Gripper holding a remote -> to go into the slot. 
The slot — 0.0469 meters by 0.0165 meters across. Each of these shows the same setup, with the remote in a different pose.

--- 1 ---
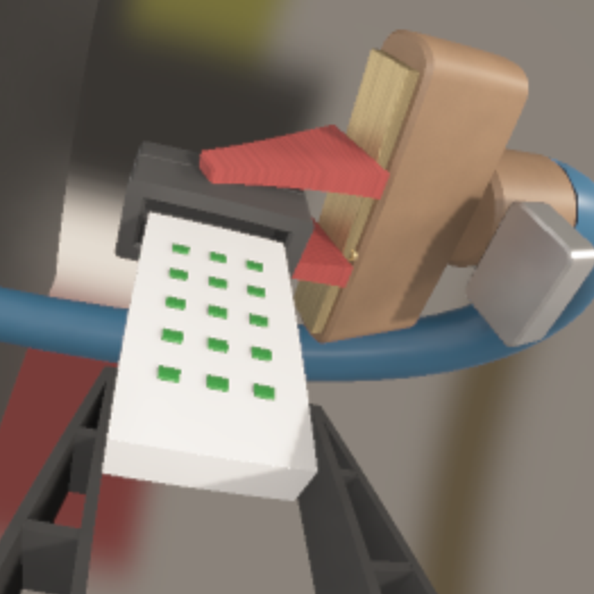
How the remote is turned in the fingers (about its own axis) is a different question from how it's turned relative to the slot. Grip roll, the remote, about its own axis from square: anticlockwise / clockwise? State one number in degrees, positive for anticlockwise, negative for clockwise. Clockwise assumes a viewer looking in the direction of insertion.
0
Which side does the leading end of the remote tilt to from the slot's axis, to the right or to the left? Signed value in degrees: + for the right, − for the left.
0
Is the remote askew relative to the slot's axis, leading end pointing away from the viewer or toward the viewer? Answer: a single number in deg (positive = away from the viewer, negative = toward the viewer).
0
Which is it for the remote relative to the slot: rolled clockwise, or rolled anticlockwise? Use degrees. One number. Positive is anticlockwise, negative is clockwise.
0
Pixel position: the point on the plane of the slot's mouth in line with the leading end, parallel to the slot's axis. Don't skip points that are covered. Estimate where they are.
(212, 239)
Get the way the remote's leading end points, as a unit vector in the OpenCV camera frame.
[0.01, -0.73, 0.68]
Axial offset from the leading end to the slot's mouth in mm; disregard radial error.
3 mm

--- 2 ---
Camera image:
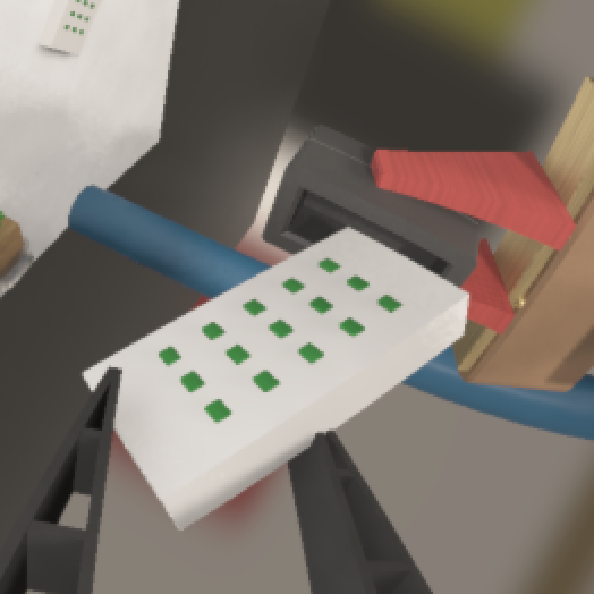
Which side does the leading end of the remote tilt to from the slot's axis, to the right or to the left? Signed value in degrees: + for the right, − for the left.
32
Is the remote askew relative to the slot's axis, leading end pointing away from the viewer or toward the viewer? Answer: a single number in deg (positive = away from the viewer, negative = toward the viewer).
-9
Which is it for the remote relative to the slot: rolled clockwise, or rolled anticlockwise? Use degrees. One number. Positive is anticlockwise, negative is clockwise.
26
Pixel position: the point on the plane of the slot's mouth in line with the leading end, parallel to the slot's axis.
(410, 251)
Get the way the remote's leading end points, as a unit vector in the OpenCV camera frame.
[0.84, -0.50, 0.23]
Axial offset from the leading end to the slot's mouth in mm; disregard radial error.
12 mm

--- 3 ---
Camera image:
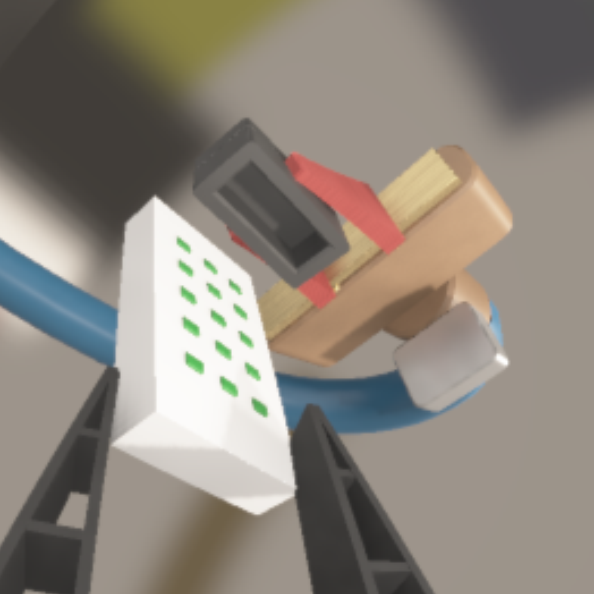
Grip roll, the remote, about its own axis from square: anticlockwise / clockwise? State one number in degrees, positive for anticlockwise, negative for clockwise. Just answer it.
-31
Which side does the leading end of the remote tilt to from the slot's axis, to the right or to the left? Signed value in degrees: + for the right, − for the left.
-5
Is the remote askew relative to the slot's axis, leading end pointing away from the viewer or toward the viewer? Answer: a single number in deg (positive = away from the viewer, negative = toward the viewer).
-2
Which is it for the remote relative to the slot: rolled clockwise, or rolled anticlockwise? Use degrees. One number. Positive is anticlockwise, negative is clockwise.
0
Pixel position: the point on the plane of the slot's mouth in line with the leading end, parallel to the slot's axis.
(193, 208)
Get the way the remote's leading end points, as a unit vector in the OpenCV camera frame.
[-0.09, -0.70, 0.71]
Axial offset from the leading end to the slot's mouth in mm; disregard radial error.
31 mm

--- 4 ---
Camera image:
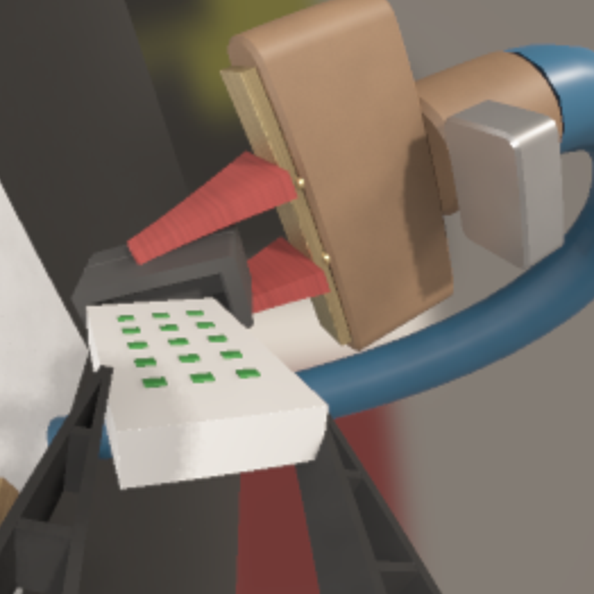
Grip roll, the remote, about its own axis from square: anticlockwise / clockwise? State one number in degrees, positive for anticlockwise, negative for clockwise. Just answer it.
13
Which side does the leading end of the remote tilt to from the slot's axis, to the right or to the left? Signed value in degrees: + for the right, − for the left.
-14
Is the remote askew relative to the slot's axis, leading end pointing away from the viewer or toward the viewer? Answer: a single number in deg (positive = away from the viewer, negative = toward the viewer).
21
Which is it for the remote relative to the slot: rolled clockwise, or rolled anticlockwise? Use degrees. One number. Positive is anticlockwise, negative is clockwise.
-19
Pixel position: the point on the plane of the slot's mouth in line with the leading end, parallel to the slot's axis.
(154, 306)
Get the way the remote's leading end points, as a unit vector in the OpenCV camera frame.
[-0.28, -0.38, 0.88]
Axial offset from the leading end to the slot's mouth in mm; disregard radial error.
9 mm

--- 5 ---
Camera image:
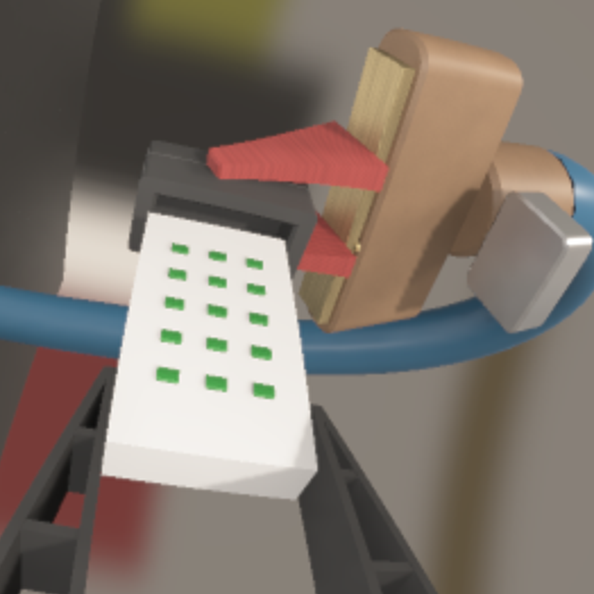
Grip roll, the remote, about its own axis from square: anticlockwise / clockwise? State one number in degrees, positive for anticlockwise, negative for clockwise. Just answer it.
2
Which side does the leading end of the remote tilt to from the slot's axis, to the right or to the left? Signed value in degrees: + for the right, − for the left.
0
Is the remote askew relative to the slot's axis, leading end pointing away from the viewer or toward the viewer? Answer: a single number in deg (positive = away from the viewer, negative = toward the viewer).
0
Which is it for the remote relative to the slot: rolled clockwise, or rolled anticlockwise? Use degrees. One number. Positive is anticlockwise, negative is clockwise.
0
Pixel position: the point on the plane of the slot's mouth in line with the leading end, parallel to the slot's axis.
(213, 224)
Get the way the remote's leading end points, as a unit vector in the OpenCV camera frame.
[0.01, -0.74, 0.68]
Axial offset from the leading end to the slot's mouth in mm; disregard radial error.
11 mm

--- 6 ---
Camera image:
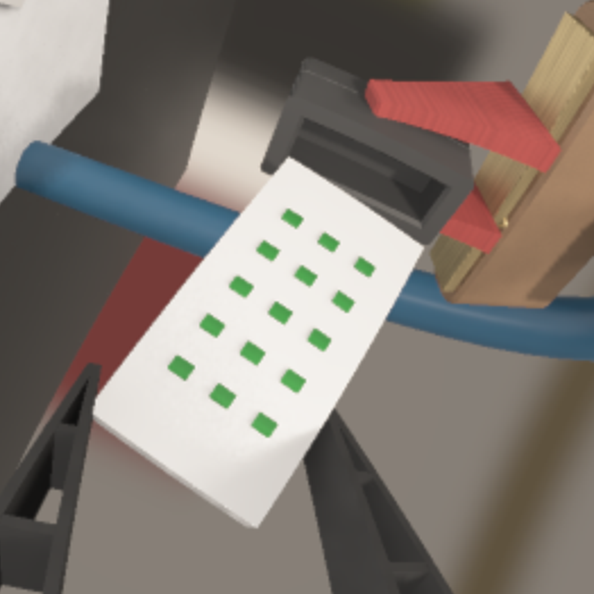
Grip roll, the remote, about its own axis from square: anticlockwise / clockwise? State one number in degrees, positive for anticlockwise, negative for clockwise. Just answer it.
7
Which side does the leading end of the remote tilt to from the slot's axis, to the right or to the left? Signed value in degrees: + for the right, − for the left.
18
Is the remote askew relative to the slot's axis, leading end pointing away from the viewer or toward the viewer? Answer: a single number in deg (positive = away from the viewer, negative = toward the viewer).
-10
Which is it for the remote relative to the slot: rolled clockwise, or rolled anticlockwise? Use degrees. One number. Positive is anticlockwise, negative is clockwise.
0
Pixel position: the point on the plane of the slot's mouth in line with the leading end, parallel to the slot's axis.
(355, 176)
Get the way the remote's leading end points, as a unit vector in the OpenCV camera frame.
[0.56, -0.78, 0.28]
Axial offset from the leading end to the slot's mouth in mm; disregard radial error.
19 mm

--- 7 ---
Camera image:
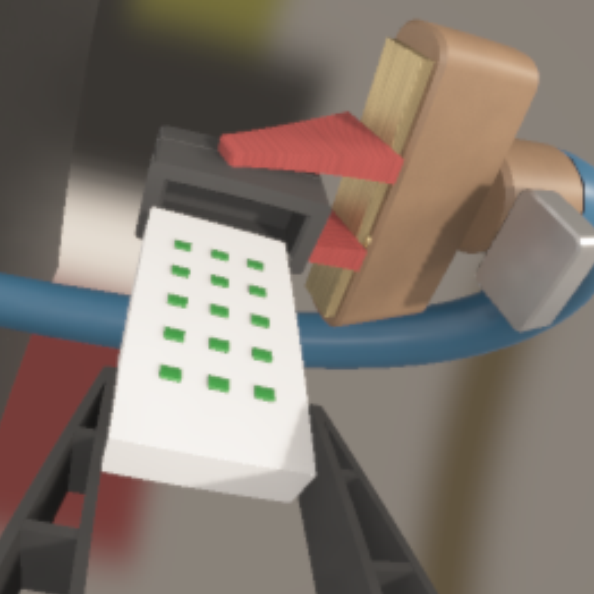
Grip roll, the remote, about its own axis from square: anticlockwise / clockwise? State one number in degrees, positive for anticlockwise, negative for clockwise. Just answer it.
-2
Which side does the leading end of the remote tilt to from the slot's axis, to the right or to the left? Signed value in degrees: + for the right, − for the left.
0
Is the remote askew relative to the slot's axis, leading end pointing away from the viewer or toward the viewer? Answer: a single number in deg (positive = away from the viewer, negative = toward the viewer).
0
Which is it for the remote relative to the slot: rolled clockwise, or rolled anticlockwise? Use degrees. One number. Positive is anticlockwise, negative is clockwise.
-2
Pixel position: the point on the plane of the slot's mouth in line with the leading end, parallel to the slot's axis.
(213, 225)
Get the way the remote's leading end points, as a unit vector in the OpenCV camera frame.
[0.02, -0.74, 0.67]
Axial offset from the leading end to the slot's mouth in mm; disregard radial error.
9 mm
